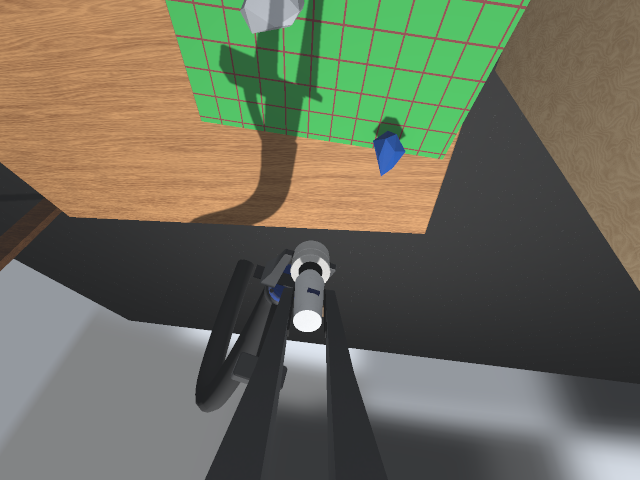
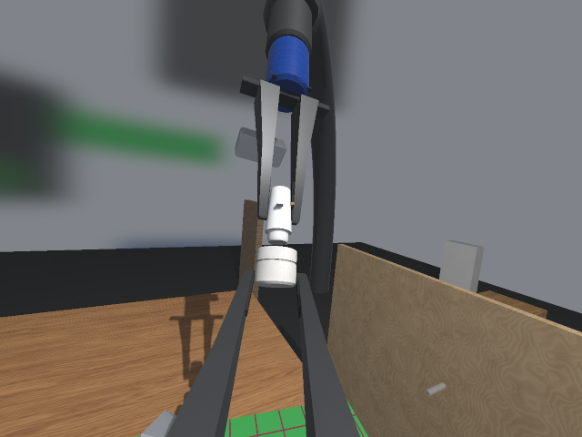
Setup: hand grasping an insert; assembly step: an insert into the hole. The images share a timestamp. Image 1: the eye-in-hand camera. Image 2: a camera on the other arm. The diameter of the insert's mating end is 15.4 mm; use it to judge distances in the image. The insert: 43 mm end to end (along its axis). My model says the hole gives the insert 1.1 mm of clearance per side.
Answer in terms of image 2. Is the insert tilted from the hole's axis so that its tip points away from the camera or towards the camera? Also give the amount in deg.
0°
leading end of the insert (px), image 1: [310, 277]
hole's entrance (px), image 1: [310, 272]
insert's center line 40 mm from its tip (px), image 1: [307, 318]
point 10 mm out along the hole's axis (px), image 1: [309, 280]
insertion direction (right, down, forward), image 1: [0.00, -0.42, 0.91]
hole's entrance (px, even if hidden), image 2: [277, 251]
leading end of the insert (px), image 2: [277, 242]
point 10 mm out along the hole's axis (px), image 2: [277, 237]
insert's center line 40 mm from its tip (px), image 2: [280, 193]
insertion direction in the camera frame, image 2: [-0.04, 0.92, -0.39]
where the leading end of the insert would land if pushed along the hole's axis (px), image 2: [277, 250]
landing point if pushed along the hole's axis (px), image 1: [310, 272]
